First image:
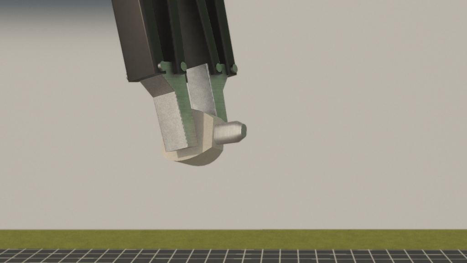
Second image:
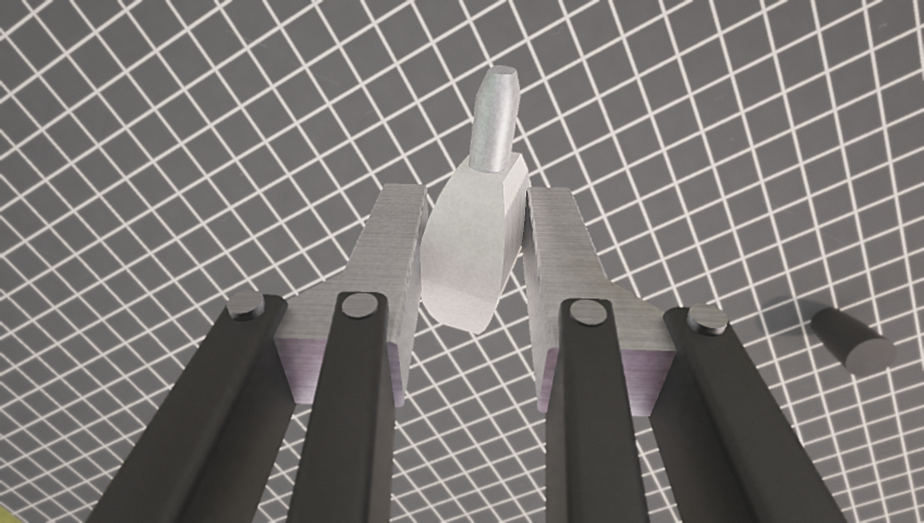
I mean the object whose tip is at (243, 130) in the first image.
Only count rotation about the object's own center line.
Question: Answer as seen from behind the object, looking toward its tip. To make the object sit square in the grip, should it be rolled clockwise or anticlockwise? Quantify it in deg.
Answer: 15.7 degrees clockwise
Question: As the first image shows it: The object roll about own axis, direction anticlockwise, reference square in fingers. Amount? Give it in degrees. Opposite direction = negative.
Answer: -15.7
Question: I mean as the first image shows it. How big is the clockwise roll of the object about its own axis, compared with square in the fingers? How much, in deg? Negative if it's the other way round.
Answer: 15.7
